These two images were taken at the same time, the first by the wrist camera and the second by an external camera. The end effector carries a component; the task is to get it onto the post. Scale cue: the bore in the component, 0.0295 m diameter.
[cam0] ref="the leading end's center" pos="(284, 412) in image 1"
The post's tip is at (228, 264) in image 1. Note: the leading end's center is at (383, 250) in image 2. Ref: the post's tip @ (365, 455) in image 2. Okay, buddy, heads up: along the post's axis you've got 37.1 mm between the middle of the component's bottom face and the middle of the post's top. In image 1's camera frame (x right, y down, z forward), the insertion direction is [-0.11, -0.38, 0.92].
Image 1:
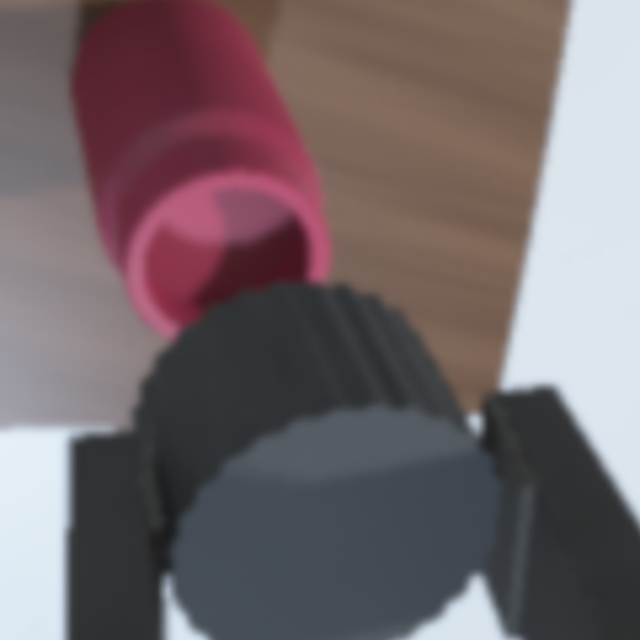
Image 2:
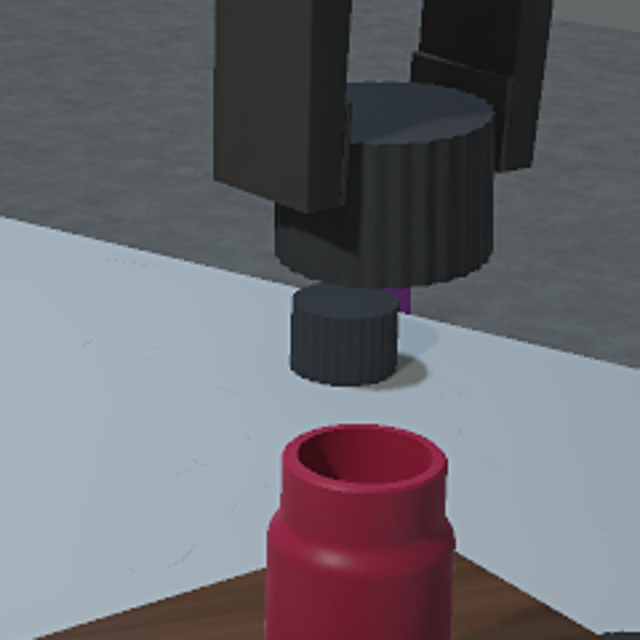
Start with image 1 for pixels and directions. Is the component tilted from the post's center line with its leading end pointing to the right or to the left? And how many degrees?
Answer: 2° left

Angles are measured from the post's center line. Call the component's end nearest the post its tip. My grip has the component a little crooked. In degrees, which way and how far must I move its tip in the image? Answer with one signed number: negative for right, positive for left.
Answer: -2°

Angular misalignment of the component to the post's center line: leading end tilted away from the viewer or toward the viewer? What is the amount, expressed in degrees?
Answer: 2° toward

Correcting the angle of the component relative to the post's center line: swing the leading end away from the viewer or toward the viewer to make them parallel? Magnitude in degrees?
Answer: 2° away

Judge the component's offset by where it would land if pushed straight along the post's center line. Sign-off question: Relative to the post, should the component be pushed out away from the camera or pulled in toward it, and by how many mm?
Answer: Out away from the camera, 2.0 mm
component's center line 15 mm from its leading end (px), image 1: (318, 495)
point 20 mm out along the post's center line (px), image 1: (256, 346)
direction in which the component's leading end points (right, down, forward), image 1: [-0.15, -0.39, 0.91]
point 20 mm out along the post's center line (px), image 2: (370, 344)
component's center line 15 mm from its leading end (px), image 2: (383, 162)
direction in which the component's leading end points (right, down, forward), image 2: [0.01, 0.94, 0.35]
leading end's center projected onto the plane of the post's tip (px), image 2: (373, 459)
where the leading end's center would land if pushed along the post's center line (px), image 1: (227, 251)
